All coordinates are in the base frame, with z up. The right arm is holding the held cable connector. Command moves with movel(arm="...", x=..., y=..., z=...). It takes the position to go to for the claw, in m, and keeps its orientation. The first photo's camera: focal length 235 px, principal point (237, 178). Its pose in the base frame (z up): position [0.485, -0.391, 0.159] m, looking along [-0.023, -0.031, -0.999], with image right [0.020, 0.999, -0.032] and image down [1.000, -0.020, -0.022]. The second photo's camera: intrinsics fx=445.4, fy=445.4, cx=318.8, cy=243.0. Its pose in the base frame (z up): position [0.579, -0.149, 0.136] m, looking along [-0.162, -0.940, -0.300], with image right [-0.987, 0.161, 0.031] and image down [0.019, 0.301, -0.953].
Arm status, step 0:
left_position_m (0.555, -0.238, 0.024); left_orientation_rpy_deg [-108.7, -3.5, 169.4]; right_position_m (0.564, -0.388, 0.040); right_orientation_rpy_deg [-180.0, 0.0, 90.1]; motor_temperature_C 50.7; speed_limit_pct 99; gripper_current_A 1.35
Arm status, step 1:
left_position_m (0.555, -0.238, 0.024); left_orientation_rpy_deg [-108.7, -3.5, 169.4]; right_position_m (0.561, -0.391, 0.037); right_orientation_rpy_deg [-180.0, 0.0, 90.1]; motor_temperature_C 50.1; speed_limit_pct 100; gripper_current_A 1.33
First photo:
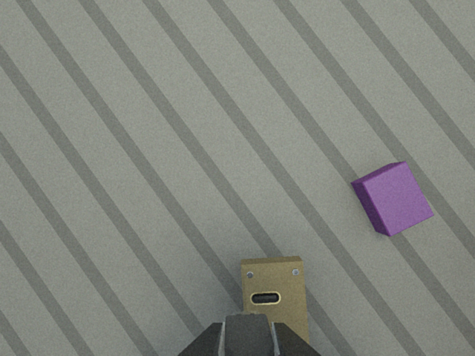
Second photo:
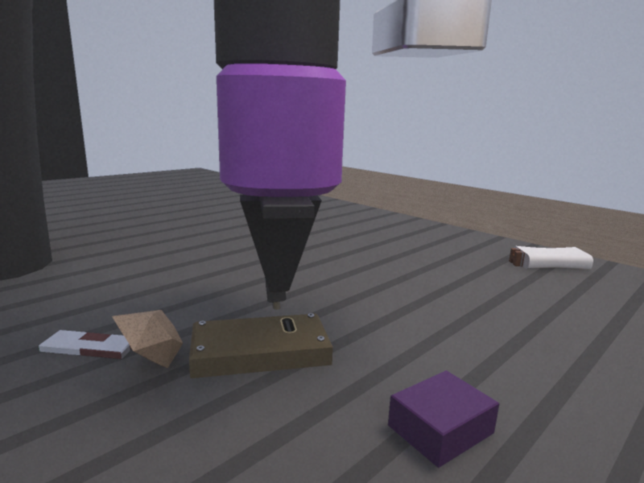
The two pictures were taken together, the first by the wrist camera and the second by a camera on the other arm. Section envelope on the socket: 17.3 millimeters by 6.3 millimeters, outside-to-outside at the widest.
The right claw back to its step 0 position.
movel(arm="right", x=0.564, y=-0.388, z=0.040)
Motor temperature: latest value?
50.1 C
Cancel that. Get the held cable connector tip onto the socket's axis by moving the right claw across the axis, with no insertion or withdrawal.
movel(arm="right", x=0.555, y=-0.379, z=0.037)
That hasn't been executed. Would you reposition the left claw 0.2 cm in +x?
movel(arm="left", x=0.557, y=-0.238, z=0.024)
